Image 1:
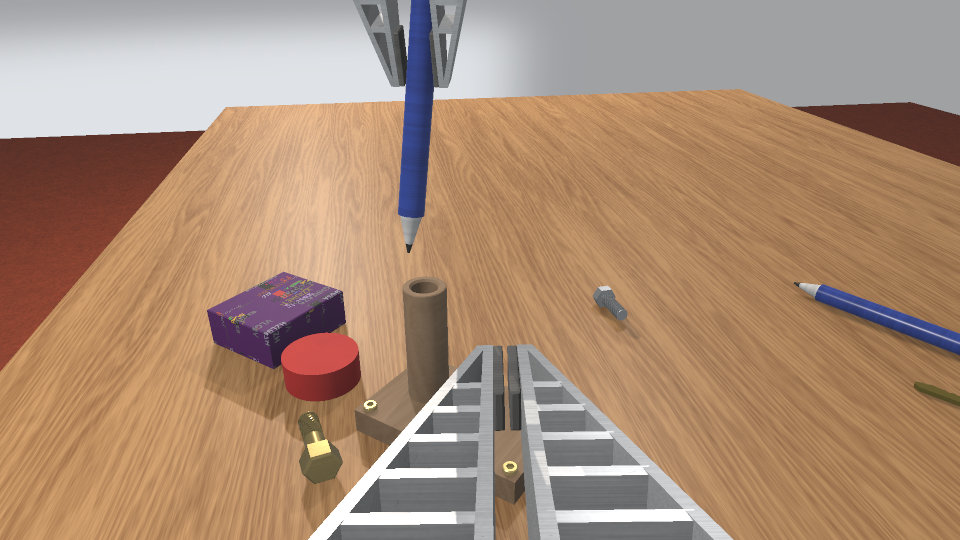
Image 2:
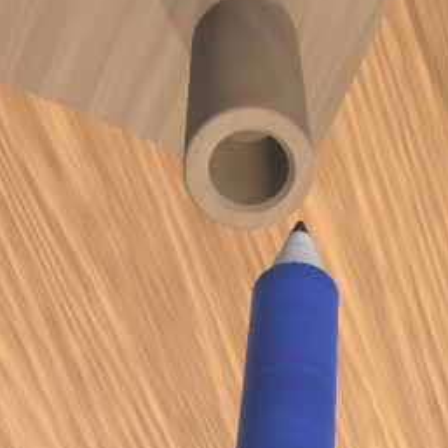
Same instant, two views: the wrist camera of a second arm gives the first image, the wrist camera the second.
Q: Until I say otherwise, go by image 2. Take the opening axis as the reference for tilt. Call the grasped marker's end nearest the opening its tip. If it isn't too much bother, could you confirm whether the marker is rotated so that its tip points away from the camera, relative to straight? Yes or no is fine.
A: No
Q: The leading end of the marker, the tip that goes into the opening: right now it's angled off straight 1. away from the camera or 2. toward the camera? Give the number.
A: 2
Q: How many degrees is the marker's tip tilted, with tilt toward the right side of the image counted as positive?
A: 5°
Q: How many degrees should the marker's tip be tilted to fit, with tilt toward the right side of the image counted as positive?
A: -5°
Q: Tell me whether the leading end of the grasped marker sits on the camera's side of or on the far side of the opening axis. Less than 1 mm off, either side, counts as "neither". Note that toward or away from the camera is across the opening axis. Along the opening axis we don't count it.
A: Far side
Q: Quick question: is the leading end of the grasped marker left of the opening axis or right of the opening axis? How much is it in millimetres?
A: 7.2 mm right
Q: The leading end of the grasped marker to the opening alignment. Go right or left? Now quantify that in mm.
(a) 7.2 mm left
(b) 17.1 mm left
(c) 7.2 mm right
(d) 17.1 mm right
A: a
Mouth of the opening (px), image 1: (424, 286)
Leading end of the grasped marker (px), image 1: (408, 252)
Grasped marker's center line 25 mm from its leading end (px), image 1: (412, 199)
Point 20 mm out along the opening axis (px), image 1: (422, 247)
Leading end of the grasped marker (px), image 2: (300, 224)
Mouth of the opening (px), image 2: (248, 170)
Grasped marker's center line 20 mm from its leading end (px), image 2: (294, 306)
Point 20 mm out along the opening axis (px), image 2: (250, 224)
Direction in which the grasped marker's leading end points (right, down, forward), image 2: [0.08, -0.66, 0.74]
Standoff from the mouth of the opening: 15.8 mm
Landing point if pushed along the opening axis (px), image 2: (295, 181)
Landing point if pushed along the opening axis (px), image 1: (410, 283)
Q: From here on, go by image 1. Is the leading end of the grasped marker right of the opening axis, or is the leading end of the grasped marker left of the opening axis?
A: Left
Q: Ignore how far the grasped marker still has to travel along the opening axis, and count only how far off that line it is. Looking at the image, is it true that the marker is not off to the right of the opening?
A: Yes
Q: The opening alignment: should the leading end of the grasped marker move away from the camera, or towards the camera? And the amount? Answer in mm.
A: 3.7 mm towards
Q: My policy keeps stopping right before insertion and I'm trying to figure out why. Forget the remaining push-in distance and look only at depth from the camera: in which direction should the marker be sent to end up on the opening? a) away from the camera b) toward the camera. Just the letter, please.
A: b
